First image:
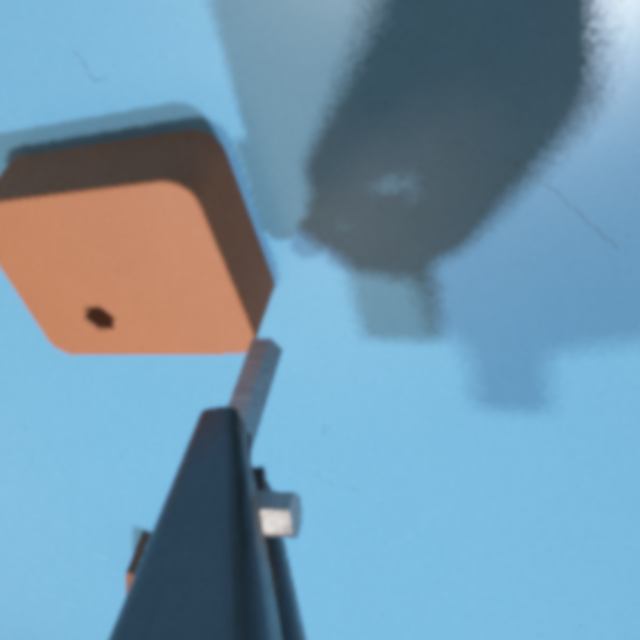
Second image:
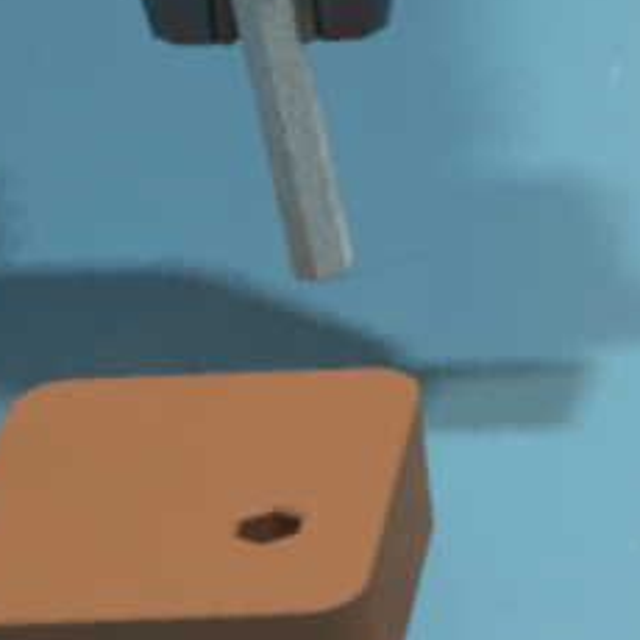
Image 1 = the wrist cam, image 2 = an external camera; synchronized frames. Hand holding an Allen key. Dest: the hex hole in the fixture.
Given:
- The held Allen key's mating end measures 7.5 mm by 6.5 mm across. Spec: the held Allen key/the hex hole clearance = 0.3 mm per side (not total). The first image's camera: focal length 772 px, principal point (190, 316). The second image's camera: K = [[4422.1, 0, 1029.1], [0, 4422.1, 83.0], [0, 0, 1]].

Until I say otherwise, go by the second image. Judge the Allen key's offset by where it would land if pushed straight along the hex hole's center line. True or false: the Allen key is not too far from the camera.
False

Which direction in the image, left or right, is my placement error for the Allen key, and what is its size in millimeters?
Right, 9.8 mm

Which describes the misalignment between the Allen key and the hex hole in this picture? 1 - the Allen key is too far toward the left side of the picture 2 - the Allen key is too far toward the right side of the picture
2

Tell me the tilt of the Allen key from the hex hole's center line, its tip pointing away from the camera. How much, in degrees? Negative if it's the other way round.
-4.9

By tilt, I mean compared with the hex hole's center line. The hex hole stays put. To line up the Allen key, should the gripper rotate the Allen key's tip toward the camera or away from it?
Rotate the tip 4.9° away from the camera.

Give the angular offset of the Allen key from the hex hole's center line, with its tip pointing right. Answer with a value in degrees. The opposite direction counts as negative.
5.3

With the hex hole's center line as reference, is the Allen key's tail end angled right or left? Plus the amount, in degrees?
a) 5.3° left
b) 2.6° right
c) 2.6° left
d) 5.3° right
a
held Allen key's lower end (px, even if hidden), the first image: (265, 348)
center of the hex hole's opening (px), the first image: (98, 318)
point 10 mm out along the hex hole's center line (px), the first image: (81, 349)
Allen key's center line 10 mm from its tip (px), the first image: (254, 382)
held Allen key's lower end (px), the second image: (324, 271)
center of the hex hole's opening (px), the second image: (267, 524)
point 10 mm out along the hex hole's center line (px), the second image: (257, 444)
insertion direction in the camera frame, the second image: [0.04, 0.92, 0.40]
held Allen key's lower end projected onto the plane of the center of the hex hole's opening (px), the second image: (332, 342)
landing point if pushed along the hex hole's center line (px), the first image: (276, 315)

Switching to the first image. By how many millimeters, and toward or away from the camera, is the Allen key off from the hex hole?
26.5 mm toward the camera.

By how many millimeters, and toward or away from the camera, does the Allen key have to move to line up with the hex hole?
26.5 mm away from the camera.
